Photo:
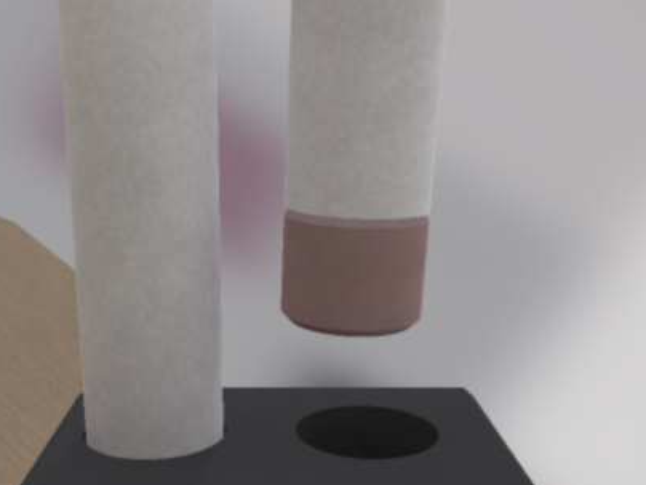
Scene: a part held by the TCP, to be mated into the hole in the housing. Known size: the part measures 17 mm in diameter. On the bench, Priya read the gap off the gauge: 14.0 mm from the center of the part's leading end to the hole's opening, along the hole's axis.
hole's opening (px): [366, 430]
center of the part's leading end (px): [349, 319]
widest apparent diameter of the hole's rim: 143 px
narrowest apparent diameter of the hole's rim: 53 px
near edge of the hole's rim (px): [366, 459]
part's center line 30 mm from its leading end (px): [365, 58]
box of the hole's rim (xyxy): [295, 405, 438, 459]
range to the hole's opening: 10.7 cm
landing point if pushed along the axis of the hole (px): [346, 426]
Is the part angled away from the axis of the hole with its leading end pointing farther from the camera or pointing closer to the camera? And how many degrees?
farther, 1°
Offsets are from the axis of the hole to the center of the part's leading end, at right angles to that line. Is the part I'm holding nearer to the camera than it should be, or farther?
It's farther than it should be.
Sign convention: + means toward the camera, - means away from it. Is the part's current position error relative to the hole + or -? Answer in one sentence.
The error is -.
